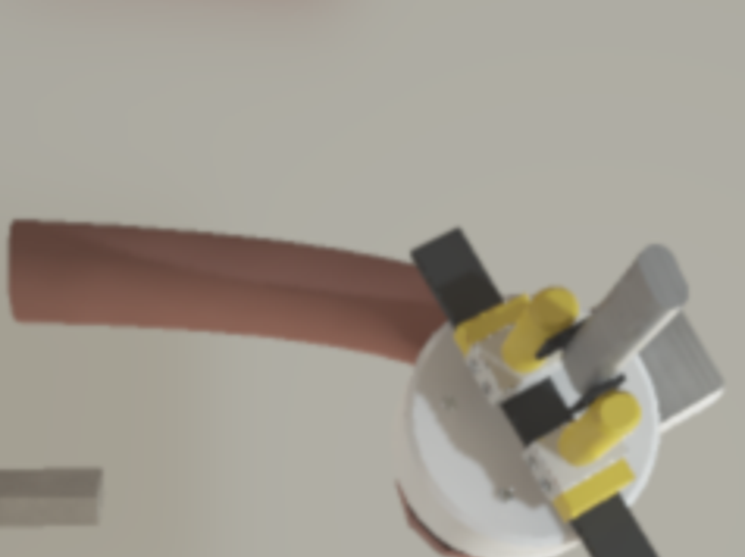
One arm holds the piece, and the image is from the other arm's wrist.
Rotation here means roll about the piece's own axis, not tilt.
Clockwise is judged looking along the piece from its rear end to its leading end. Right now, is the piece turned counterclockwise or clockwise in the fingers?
counterclockwise
